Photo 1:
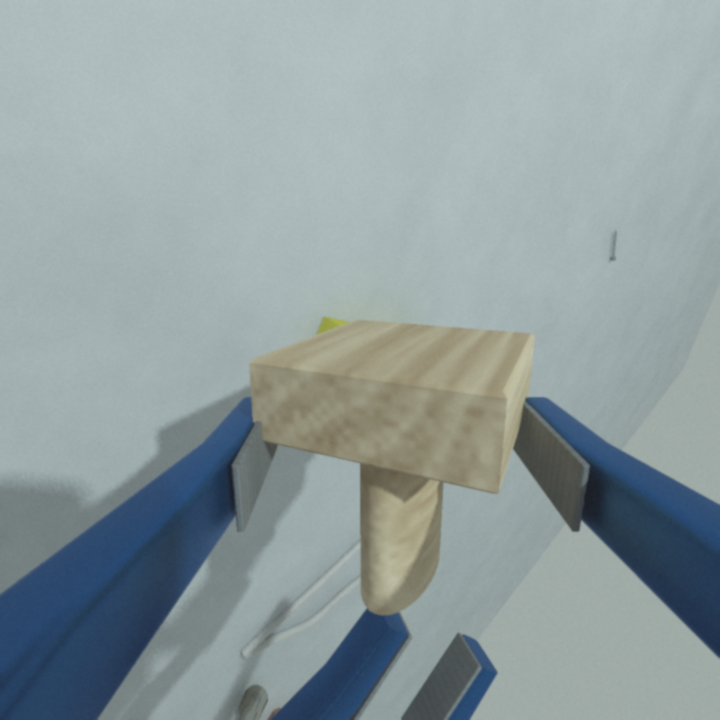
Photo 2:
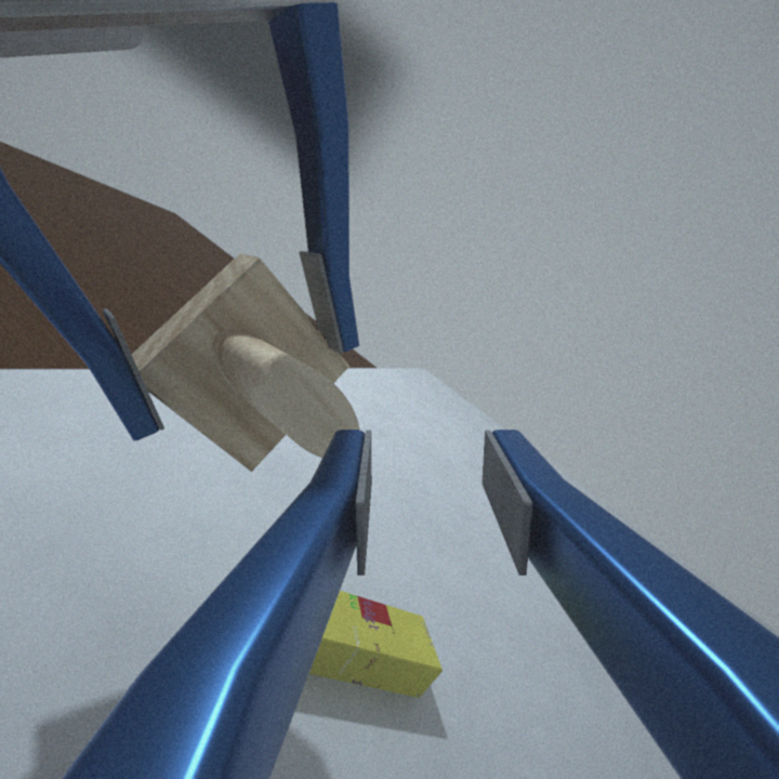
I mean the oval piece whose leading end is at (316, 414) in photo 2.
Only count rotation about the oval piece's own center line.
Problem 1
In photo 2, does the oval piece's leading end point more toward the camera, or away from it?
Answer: toward
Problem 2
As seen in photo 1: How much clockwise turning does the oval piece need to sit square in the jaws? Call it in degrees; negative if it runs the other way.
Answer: -25.3
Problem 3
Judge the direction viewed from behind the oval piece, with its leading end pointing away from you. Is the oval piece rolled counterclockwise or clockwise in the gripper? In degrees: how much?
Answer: 25.3° clockwise
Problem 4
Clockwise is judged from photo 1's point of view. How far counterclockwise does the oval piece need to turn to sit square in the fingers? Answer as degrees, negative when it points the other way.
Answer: 25.3
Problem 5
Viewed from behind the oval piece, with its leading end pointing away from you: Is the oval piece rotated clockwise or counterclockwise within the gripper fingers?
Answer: clockwise
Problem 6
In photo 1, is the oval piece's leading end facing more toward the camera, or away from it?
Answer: away
